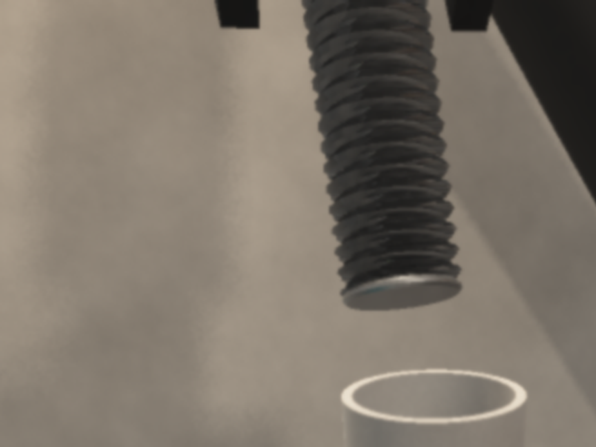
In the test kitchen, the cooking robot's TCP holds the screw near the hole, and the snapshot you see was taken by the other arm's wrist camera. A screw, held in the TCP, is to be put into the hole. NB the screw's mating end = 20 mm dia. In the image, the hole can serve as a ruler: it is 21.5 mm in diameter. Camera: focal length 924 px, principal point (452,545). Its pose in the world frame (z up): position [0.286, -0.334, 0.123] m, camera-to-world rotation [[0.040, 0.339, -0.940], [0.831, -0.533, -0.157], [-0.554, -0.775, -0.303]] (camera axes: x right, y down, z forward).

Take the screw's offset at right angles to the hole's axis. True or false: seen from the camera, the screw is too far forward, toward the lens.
False

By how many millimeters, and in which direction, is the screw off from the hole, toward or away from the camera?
32.4 mm away from the camera

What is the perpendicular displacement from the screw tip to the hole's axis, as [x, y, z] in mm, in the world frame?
[32.2, 1.7, -4.9]

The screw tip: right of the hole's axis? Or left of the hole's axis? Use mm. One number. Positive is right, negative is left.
-4.2

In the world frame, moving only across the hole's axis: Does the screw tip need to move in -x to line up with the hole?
no

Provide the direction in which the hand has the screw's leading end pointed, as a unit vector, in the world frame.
[0.26, -0.44, -0.86]

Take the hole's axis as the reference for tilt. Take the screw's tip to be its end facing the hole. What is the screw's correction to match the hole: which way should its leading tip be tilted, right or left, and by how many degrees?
Left, 6 degrees

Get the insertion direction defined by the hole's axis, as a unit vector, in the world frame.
[-0.10, -0.55, -0.83]

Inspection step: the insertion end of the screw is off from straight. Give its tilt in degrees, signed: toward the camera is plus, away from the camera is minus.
21°
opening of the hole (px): (434,393)
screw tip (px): (403,298)
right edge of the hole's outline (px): (515,392)
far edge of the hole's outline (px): (432,372)
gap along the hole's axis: 6.2 mm
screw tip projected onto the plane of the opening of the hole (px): (404,337)
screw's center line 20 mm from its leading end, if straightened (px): (399,162)
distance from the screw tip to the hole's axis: 32.6 mm
